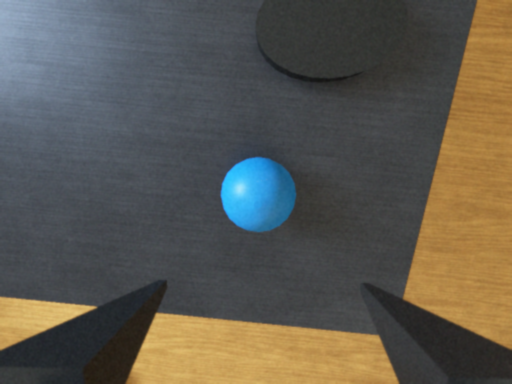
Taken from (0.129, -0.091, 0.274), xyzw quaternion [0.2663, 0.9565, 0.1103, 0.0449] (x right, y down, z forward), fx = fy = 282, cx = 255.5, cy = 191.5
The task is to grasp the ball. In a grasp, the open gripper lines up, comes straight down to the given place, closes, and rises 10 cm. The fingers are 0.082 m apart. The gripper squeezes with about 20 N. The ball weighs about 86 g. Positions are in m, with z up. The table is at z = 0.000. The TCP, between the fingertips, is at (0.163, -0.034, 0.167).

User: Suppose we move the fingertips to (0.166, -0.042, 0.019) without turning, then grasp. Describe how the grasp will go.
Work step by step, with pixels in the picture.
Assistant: Open fingertips: (213, 191) and (301, 191)
Their height above the table: 0.019 m
Way in: clear.
The fingers overlap it by 0.046 m from their tips.
Width at the pads: 0.065 m
Once gripped, the pads press on it head-on.
Weight: about 86 g
Center of mass: (258, 194), 0.001 m horizontally from the middle of where it's gripped
The pads can hold that.
Answer: It's held firmly, and lifts cleanly.
